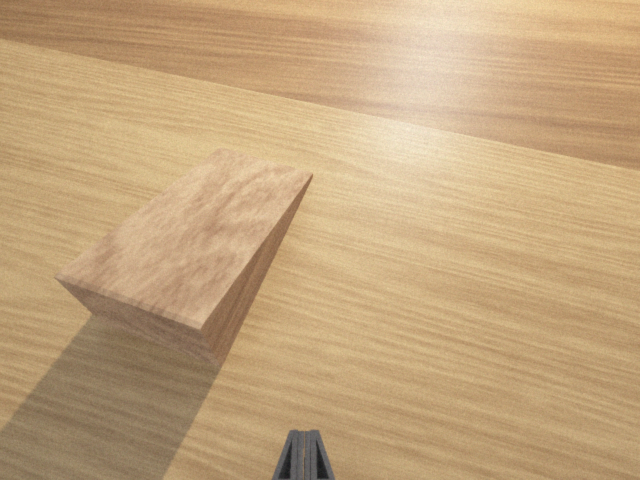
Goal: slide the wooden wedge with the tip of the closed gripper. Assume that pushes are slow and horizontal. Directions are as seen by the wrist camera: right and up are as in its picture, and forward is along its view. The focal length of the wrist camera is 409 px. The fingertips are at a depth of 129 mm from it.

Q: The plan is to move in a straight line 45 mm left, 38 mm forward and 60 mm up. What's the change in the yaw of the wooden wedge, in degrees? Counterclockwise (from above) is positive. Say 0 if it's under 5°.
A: -10

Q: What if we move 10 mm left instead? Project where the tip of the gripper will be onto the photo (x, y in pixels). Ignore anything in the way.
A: (272, 447)

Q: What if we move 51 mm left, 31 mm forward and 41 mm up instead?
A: (178, 301)

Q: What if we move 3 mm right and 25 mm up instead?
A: (313, 369)
